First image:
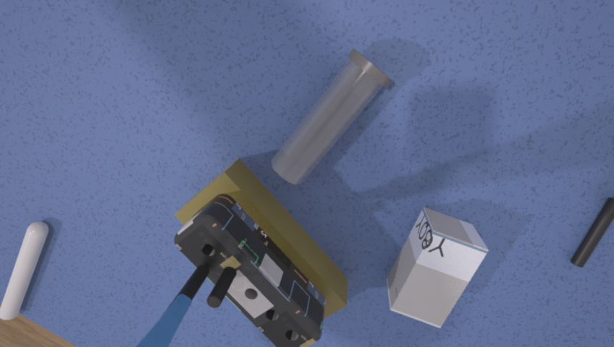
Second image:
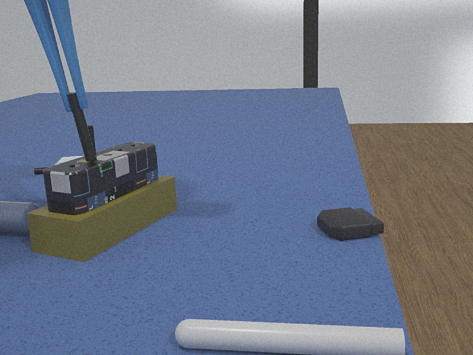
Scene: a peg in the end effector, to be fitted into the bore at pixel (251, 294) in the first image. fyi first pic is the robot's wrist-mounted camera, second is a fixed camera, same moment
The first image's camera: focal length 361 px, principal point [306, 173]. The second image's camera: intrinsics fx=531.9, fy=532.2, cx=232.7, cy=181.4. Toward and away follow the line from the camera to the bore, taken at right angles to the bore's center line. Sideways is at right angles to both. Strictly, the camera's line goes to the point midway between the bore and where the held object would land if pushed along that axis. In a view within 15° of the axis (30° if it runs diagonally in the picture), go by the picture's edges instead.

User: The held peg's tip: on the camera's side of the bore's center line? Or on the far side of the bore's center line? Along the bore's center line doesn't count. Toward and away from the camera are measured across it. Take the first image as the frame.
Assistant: Camera's side

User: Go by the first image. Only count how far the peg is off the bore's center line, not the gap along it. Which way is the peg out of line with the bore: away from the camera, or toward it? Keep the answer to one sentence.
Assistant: It is out of line toward the camera.

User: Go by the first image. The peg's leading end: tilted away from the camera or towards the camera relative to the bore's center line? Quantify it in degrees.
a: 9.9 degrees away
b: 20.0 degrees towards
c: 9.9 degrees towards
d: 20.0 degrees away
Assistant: a

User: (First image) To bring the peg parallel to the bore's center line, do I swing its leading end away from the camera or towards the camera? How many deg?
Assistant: Towards, 9.9 degrees
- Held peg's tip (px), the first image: [203, 270]
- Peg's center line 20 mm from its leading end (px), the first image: [189, 290]
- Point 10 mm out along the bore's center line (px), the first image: [245, 306]
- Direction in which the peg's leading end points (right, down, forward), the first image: [0.03, -0.20, 0.98]
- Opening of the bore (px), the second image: [107, 154]
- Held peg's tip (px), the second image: [91, 160]
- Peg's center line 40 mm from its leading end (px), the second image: [74, 100]
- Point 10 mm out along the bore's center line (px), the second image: [106, 141]
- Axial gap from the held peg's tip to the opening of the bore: 3.1 mm
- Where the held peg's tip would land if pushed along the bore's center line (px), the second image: [91, 164]
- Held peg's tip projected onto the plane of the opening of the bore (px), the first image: [205, 267]

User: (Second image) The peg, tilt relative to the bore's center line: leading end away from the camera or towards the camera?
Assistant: Towards
